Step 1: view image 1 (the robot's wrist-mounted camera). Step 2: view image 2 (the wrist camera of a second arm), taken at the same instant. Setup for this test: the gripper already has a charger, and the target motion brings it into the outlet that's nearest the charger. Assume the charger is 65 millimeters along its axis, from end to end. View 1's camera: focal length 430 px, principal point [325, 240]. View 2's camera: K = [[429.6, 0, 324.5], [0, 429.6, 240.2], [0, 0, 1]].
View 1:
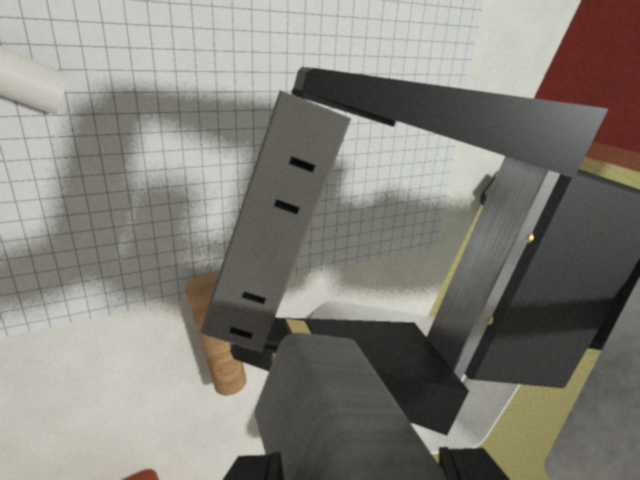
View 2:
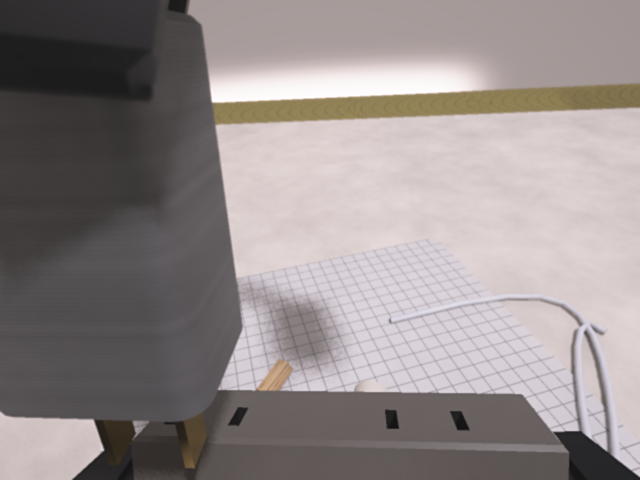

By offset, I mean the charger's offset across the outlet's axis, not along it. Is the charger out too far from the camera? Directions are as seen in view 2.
No
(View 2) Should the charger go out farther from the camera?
Yes
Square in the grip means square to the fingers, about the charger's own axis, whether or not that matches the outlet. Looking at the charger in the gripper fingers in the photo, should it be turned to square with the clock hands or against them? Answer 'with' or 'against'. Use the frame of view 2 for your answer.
against
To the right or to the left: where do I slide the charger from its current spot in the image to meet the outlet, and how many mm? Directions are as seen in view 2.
To the right, 8.5 mm
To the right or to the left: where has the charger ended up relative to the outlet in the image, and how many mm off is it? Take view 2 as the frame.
To the left, 8.5 mm
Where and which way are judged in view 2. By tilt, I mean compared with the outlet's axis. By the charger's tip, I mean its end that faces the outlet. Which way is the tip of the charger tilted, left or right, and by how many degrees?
Right, 6 degrees
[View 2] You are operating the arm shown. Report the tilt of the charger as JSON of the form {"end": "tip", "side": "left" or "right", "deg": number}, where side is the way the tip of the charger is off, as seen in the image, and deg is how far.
{"end": "tip", "side": "right", "deg": 6}
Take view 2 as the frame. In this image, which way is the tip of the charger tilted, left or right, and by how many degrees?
Right, 6 degrees
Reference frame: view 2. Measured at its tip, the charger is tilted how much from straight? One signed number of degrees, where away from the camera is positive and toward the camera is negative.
+17°
